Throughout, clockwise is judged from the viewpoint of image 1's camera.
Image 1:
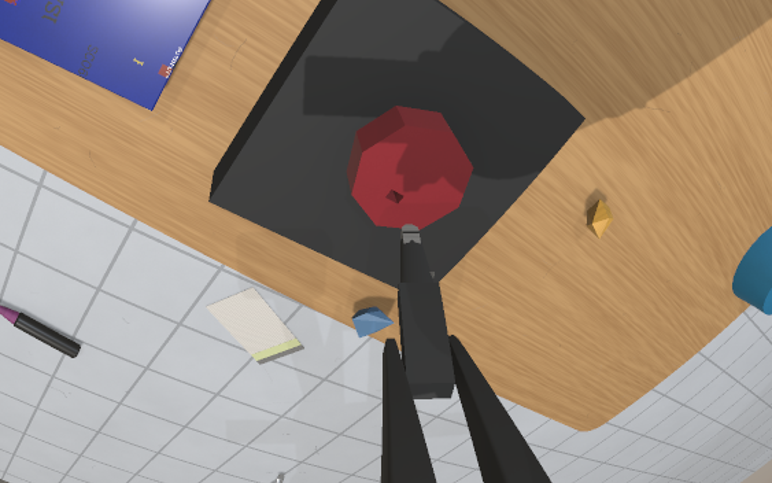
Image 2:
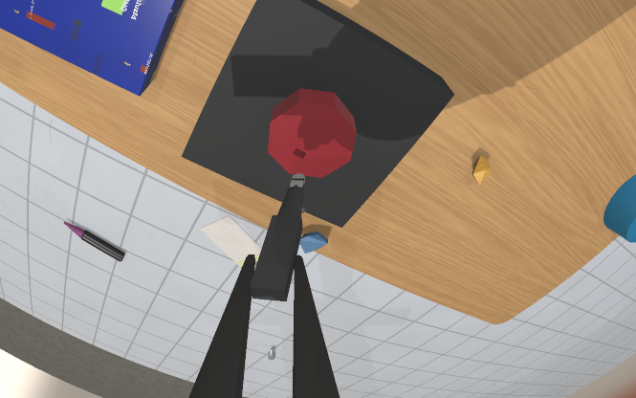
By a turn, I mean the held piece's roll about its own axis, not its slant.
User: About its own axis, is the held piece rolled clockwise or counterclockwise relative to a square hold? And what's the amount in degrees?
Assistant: 6° counterclockwise
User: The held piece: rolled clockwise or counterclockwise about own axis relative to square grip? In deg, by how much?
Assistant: 6° counterclockwise
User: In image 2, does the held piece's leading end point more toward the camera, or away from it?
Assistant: away
